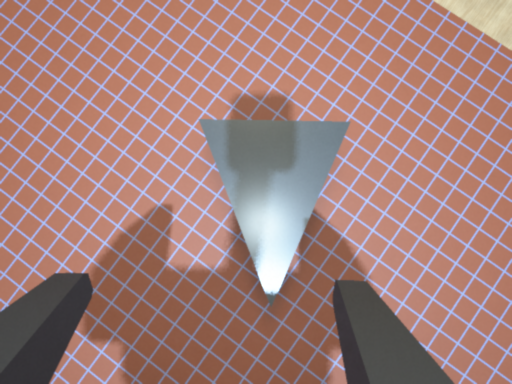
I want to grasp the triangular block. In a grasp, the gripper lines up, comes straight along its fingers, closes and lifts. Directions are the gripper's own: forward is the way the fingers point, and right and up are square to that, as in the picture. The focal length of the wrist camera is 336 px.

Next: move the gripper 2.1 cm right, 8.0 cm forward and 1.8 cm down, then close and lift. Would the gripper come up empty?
No.
